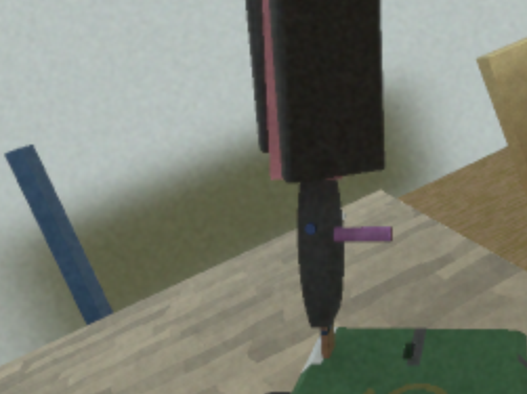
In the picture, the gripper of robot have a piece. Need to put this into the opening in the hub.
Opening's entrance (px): (409, 350)
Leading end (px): (328, 351)
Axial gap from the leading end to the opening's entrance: 0.2 mm
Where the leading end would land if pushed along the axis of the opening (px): (328, 353)
